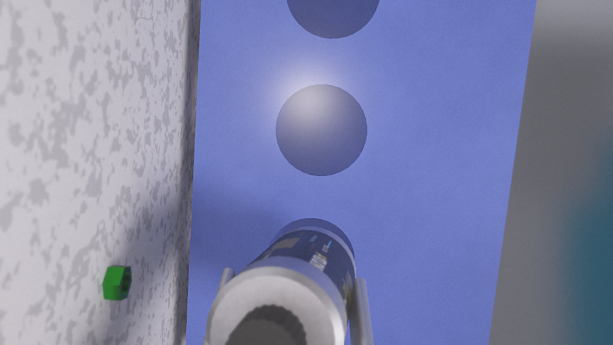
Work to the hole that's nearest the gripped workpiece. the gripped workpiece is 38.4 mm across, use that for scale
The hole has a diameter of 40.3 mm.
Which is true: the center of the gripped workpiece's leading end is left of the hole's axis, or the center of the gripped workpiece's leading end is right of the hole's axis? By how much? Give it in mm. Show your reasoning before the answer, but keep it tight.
Leading end at (311,270), hole at (310,260)
Gap along the axis ≈ 15.9 mm
Pushed straight in, it lands at (310,258)
Its miss has a component of 0.3 px right
Scale that way ≈ 2.19 px/mm
Offset = 0.3 / 2.19 = 0.1 mm
Final answer: 0.1 mm right

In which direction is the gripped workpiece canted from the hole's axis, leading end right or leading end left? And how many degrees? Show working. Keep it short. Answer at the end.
Leading end at (311,270)
50 mm back along its center line: (290,307)
If it were straight, that would be at (312,323)
The difference has a component of 21.7 px left
At about 3.08 px/mm, that's 21.7 / 3.08 = 7.0 mm
Its back end leans asin(7.0 / 50) = 8° that way, so its leading end points right
Final answer: 8° right

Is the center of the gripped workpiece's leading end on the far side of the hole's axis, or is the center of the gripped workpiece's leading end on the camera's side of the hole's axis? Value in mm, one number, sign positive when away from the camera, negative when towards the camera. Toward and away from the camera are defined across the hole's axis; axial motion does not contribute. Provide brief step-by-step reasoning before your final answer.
Leading end at (311,270), hole at (310,260)
Gap along the axis ≈ 15.9 mm
Pushed straight in, it lands at (310,258)
Its miss has a component of 2.4 px towards the camera
Scale that way ≈ 2.11 px/mm
Offset = 2.4 / 2.11 = 1.1 mm
Final answer: -1.1

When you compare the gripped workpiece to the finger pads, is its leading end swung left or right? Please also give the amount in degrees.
9° right

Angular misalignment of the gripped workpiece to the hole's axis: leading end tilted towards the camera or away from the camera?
away

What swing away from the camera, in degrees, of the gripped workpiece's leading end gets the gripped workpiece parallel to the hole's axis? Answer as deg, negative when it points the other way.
-6
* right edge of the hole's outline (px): (354,260)
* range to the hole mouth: 22.9 cm
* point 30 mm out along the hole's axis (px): (311,285)
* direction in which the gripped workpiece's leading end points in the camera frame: [0.14, -0.04, 0.99]
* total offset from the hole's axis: 1.1 mm
